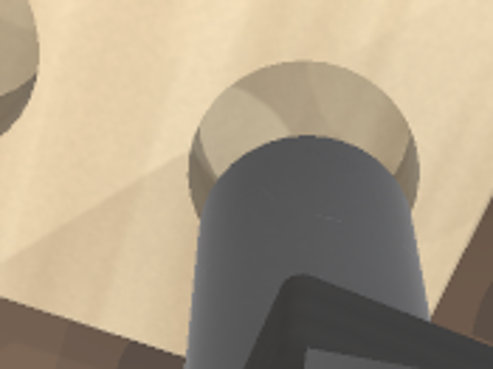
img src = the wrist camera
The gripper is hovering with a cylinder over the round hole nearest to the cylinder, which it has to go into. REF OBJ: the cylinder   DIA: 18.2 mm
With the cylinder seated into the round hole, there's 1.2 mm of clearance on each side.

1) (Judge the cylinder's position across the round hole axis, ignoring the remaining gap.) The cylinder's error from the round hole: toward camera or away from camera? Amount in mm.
Away from camera, 2 mm.
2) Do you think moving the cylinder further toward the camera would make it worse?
No
